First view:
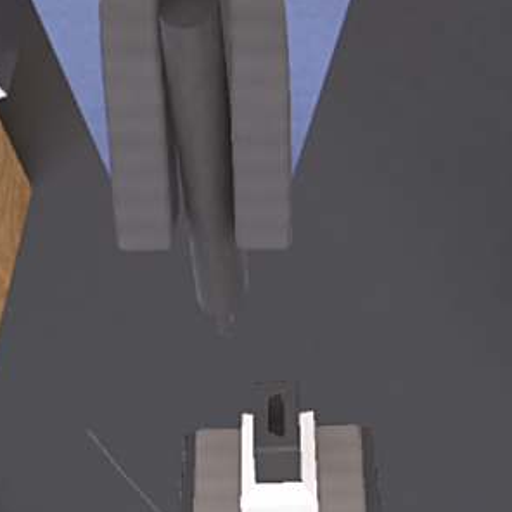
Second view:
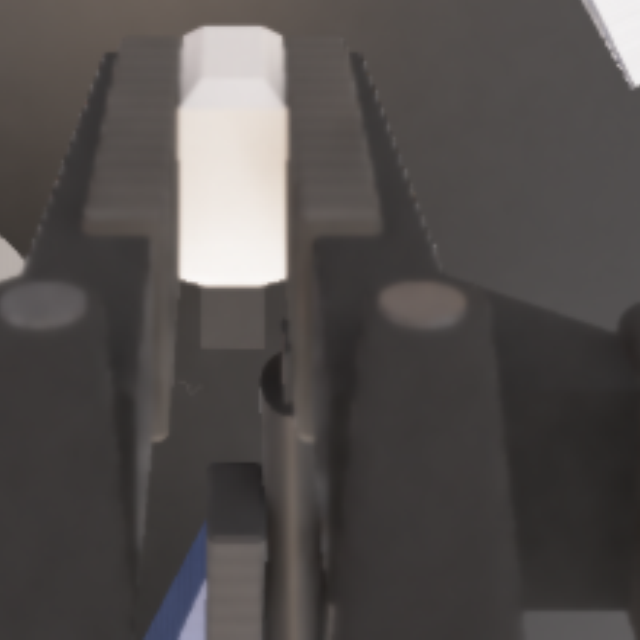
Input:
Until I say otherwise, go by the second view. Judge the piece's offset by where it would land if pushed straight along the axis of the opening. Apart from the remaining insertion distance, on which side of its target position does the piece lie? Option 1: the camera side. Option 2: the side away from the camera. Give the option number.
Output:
2
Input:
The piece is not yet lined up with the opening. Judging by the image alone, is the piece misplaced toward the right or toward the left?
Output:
Toward the right
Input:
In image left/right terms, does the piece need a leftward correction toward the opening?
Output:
Yes
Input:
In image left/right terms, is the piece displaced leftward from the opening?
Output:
No
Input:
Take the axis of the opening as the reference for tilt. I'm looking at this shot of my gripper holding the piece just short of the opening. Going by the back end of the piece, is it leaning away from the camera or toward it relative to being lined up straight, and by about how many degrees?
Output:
Away from the camera, 2.2°
